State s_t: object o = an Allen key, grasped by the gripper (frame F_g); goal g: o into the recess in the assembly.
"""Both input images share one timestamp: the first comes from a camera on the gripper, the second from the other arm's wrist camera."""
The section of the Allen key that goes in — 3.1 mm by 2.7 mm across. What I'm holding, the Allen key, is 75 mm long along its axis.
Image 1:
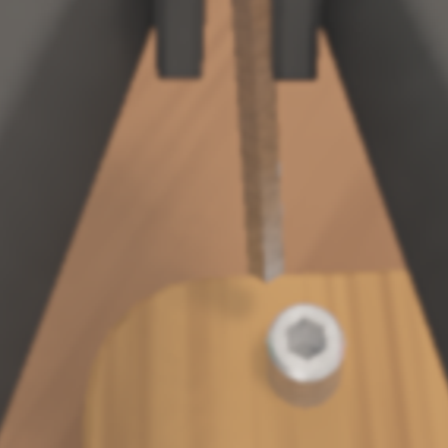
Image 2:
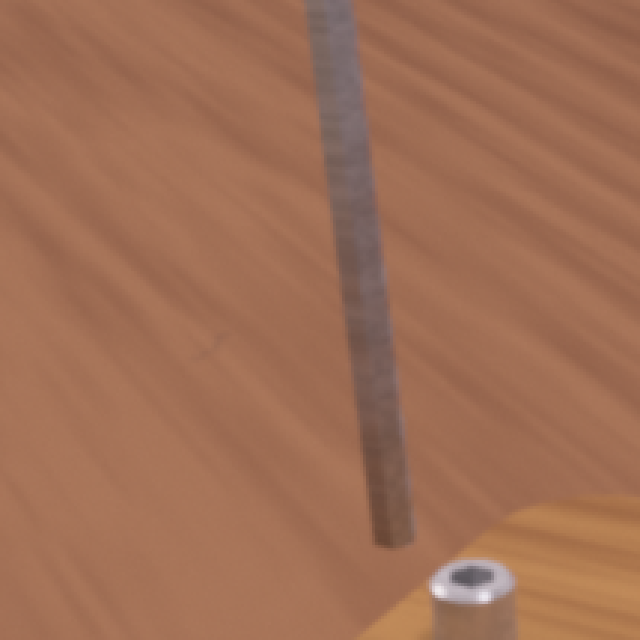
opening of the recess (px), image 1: (306, 338)
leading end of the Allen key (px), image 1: (265, 265)
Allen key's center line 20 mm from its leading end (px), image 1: (257, 109)
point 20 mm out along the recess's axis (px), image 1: (315, 194)
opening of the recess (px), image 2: (472, 576)
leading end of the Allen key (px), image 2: (395, 539)
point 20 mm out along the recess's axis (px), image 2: (457, 304)
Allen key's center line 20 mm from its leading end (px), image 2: (361, 267)
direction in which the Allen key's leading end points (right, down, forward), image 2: [0.12, 0.86, 0.50]
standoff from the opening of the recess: 0.3 cm
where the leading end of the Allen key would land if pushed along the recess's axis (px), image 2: (398, 582)
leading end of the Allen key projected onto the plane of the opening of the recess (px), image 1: (265, 287)
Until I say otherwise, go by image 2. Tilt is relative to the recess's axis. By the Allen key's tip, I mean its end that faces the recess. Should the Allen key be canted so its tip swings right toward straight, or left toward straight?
Left
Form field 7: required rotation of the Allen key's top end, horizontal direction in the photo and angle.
Right, 3°
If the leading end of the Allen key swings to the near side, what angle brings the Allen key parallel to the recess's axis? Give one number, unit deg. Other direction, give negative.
1
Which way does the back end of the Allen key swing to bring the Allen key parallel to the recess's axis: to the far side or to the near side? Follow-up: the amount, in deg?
1 degree to the far side
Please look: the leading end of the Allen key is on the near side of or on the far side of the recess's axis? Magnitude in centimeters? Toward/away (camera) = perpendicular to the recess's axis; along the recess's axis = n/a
0.0 cm
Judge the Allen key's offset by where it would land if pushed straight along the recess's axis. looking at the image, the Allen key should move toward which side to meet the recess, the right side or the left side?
the right side
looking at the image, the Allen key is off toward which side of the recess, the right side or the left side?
the left side
